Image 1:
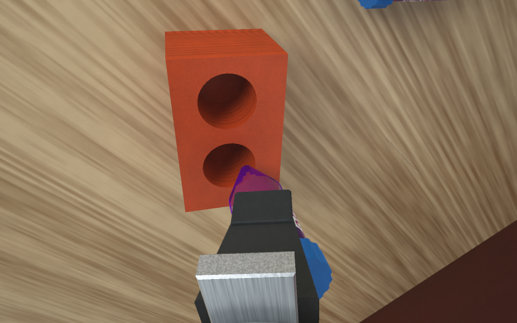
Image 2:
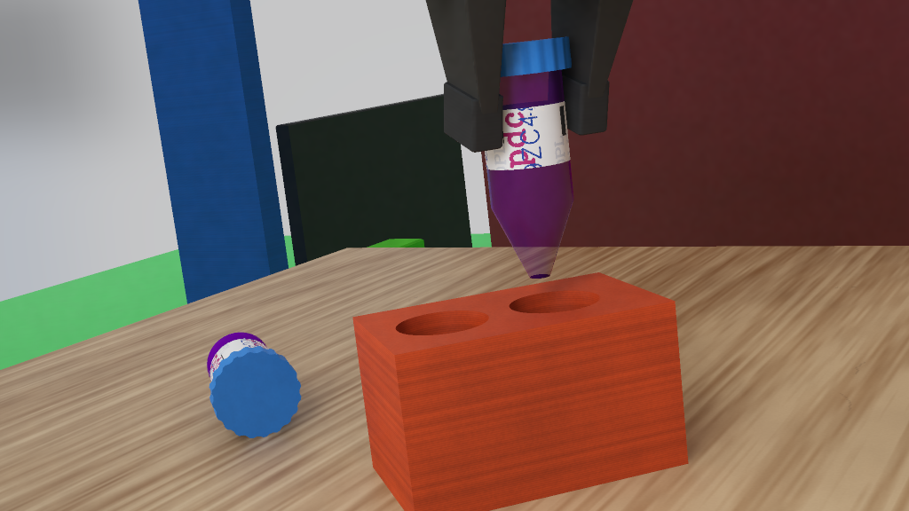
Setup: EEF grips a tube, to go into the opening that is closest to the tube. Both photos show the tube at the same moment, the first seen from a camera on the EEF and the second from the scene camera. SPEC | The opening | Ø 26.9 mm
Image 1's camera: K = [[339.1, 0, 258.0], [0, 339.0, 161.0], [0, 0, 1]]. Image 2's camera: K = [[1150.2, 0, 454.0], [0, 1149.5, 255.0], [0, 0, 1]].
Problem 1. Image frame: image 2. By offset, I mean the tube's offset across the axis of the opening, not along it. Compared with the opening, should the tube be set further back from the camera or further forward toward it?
Further forward
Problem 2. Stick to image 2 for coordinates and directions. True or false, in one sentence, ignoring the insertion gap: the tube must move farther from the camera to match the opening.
False, it must not move farther from the camera.
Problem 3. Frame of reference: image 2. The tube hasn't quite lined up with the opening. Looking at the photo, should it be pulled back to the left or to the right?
It should be pulled back to the right.
